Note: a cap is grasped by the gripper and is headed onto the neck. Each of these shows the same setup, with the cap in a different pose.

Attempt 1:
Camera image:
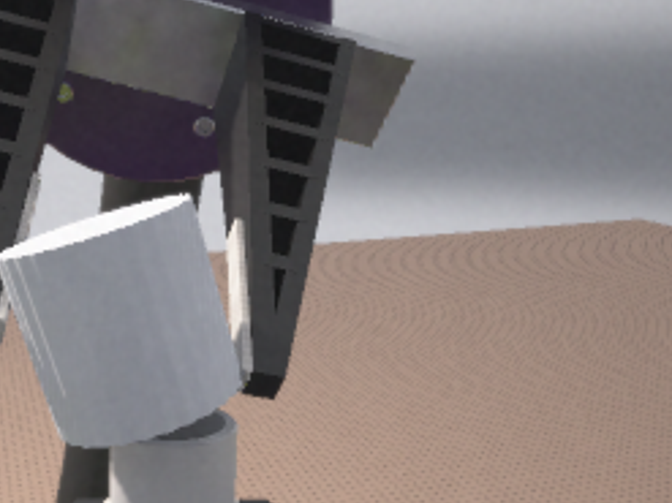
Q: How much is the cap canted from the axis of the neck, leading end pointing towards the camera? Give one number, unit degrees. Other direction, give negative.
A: -1
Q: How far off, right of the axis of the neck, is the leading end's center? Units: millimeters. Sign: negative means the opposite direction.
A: -3.2
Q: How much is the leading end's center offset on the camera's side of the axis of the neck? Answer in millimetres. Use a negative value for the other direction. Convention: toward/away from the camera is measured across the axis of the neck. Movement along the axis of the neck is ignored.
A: 3.5
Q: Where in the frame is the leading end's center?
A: [150, 402]

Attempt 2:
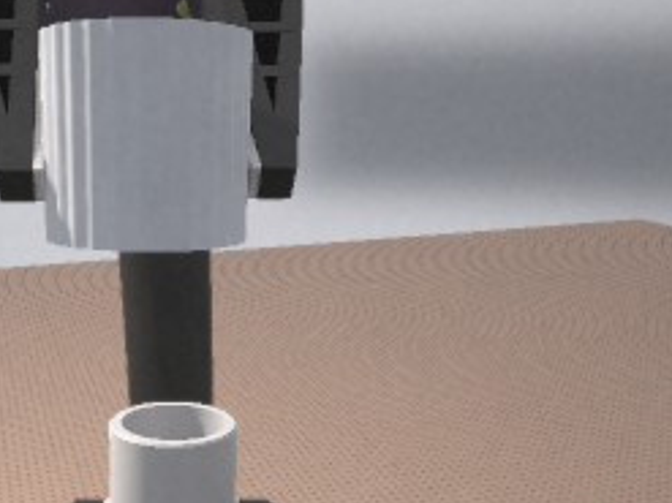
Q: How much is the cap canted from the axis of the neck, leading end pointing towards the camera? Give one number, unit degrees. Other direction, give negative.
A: 1
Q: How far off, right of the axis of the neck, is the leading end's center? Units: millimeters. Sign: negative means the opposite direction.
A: -3.7
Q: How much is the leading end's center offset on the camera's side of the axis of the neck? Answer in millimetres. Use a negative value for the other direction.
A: 0.7
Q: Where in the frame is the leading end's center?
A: [146, 239]
